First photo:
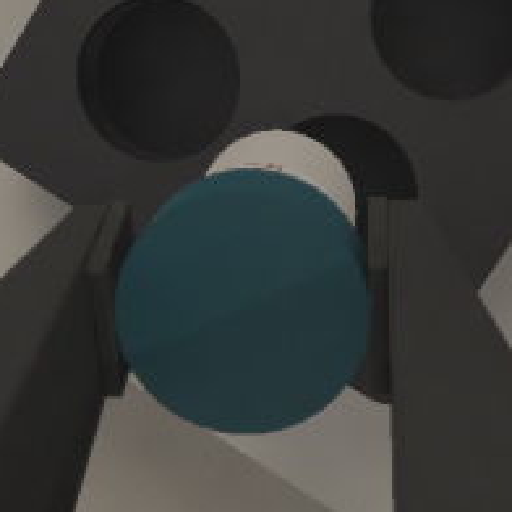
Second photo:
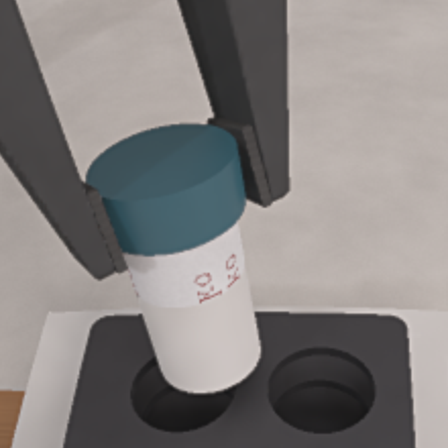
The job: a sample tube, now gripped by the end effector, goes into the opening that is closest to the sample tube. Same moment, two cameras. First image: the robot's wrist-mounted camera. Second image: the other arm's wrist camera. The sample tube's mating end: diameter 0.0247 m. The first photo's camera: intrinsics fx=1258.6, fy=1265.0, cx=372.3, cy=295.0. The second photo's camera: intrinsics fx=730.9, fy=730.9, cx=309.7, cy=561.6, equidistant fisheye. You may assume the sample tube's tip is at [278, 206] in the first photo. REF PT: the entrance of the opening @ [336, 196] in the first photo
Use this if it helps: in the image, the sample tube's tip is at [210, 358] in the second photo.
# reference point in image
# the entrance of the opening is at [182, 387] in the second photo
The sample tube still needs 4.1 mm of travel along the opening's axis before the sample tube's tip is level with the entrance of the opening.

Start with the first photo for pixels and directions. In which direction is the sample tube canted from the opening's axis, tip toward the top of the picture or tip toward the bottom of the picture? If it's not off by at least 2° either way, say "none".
up
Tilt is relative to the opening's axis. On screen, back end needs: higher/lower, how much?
Higher, 7°
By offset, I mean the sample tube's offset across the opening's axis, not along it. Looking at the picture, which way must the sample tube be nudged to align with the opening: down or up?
Up
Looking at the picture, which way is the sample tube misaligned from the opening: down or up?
Down
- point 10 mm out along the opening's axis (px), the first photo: [333, 202]
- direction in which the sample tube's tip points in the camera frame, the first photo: [0.00, -0.29, 0.96]
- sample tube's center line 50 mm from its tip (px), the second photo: [167, 186]
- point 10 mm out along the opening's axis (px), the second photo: [176, 362]
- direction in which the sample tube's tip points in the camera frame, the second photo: [0.08, 0.48, 0.88]
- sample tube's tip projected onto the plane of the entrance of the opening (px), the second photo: [212, 368]
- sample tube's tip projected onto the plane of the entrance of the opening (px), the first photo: [280, 204]
